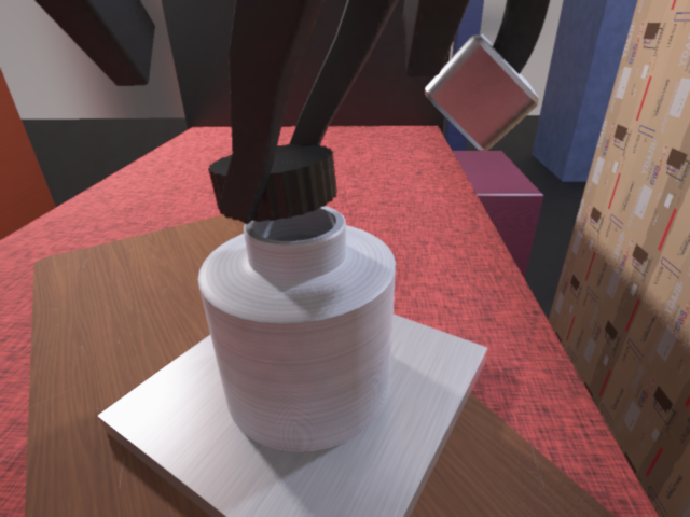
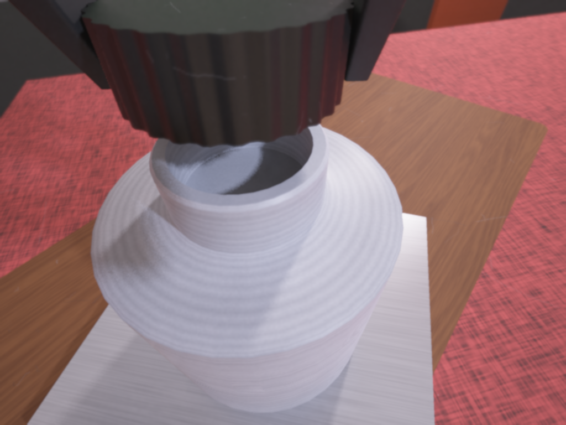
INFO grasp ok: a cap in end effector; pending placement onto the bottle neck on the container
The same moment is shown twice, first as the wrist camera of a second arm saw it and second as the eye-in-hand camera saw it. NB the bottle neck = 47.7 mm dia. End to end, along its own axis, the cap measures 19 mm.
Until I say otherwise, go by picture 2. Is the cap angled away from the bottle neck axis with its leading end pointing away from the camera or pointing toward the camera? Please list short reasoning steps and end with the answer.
If it were straight, the cap would be seen about 64° from end-on
It's seen about 68° from end-on
Its top leans 68 - 64 = 4° away from the camera, so its leading end points toward the camera
Answer: toward
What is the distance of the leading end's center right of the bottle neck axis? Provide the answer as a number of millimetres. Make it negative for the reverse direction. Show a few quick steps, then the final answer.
Leading end at [234, 89], bottle neck at [239, 142]
Gap along the axis ≈ 11.1 mm
Pushed straight on, it lands at [240, 127]
Its miss has a component of 2.6 px right
Scale that way ≈ 3.67 px/mm
Offset = 2.6 / 3.67 = 0.7 mm
Answer: +0.7
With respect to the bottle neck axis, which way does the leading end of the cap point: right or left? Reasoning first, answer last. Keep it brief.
Leading end at [234, 89]
10 mm back along its center line: [229, 45]
If it were straight, that would be at [227, 47]
The difference has a component of 1.8 px right
At about 4.39 px/mm, that's 1.8 / 4.39 = 0.4 mm
Its top leans asin(0.4 / 10) = 2° that way, so its leading end points left
Answer: left
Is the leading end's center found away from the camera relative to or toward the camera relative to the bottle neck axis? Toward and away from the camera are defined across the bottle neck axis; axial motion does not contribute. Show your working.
Picture 2: leading end at [234, 89], bottle neck at [239, 142]
Picture 1: leading end at [278, 198], bottle neck at [294, 221]
Let g be the gap along the axis, d the offset away from picture 2's camera, and s the offset to the right in picture 2
s ≈ 0.7 mm
In picture 2 it looks 13.0 mm out along the axis: 0.82 g + 0.58 d = 13.0
In picture 1 it looks -6.5 mm across the axis (right is positive): -0.97 d + 0.26 s = -6.5
Solving: g = 11.0 mm, d = 6.9 mm
Answer: away
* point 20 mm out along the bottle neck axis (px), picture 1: [291, 181]
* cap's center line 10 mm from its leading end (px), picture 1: [274, 177]
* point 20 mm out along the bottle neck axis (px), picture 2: [227, 65]
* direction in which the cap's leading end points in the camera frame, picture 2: [0.00, 0.72, 0.70]
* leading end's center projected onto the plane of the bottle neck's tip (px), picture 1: [281, 220]
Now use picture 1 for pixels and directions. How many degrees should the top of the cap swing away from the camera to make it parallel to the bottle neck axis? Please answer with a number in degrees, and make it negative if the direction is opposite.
-4
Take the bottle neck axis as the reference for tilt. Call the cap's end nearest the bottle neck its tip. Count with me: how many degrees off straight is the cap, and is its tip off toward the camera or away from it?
4 degrees, toward the camera.
